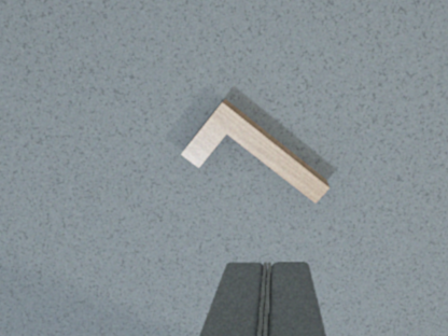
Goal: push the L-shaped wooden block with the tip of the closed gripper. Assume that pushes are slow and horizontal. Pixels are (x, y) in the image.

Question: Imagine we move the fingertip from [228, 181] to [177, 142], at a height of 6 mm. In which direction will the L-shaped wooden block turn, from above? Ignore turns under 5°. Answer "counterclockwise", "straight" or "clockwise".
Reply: clockwise
